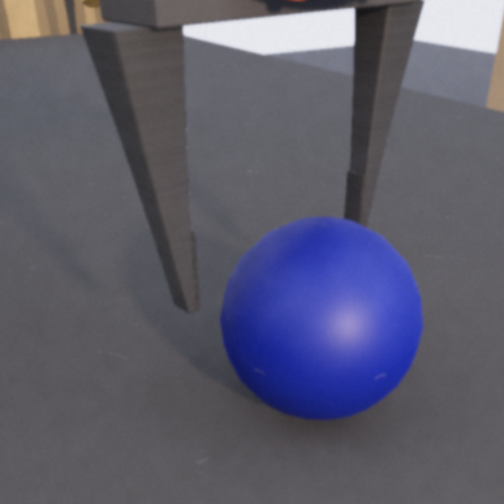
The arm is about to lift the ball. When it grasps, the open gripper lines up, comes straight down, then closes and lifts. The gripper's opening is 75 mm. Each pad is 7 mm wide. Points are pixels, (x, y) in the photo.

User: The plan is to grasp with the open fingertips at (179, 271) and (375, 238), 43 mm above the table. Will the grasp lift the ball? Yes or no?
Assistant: No
